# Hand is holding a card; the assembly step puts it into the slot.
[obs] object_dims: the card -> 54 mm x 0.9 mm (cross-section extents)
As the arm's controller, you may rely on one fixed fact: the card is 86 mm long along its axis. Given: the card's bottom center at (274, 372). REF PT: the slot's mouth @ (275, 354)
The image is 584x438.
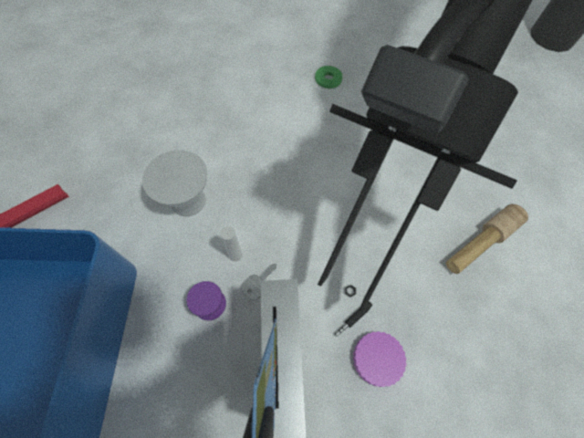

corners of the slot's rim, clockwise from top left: (272, 307), (276, 306), (278, 407), (274, 408)
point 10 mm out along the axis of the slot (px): (275, 353)
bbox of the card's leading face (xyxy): [272, 321, 276, 424]
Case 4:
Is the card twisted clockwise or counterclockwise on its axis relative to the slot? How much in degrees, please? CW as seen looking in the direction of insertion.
clockwise, 4°
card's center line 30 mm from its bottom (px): (269, 397)
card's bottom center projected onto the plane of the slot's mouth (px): (275, 373)
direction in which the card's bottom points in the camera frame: [0.00, 0.09, 1.00]
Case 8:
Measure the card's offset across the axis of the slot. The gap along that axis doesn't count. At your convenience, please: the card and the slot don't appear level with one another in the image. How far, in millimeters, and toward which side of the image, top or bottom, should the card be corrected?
Toward the top, 10.0 mm
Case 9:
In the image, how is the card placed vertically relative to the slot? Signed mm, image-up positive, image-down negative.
-10.0 mm
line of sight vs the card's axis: 20°
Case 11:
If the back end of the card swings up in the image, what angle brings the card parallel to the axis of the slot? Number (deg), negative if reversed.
21
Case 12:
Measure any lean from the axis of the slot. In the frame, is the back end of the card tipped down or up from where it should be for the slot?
down
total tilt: 21°
